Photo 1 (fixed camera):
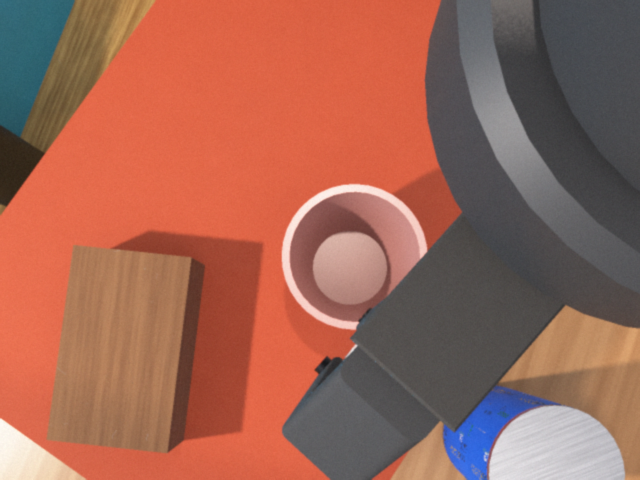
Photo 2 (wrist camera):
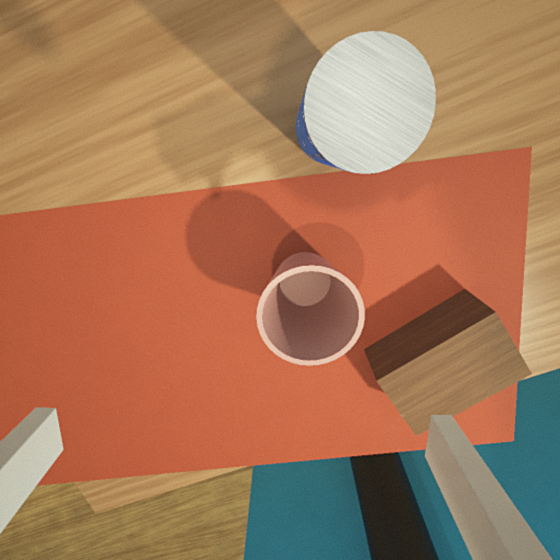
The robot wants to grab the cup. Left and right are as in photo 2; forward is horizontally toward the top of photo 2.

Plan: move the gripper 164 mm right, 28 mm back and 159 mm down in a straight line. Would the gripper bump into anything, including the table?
No.
